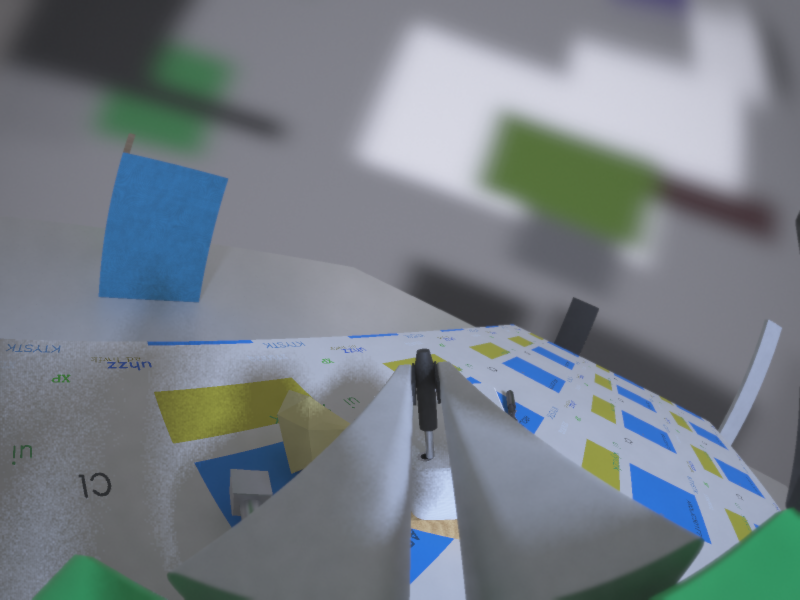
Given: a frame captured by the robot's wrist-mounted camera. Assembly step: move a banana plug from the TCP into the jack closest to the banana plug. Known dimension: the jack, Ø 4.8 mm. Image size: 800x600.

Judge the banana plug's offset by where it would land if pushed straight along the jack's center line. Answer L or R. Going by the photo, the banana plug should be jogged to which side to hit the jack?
L
